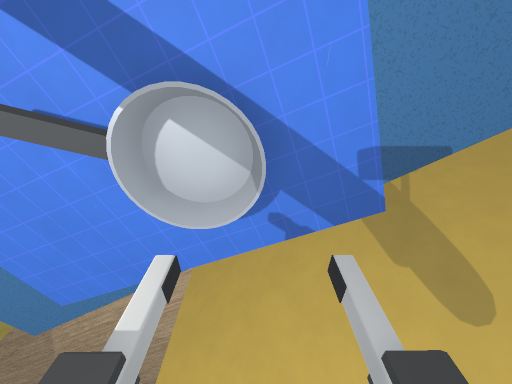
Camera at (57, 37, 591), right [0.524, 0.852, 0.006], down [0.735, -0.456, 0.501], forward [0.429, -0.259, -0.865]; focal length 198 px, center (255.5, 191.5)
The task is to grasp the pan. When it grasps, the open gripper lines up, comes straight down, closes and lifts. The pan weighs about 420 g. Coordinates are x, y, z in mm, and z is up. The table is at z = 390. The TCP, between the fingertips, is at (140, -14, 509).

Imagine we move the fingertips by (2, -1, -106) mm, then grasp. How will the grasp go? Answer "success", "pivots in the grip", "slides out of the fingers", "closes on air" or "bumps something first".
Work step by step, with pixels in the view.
Open fingertips: (212, 184) and (296, 184)
Their height above the table: 13 mm
Way in: clear.
The fingers overlap it by 25 mm from their tips.
Width at the pads: 15 mm
Once gripped, the pads press on it about 35° from head-on.
Weight: about 420 g
Center of mass: (188, 157), 72 mm horizontally from the middle of where it's gripped
That's more twist than the pads can resist.
Answer: pivots in the grip

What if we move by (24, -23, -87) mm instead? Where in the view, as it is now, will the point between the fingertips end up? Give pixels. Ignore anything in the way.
(248, 218)

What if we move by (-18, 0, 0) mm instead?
(237, 244)

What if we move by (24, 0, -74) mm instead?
(267, 216)

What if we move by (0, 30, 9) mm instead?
(302, 256)
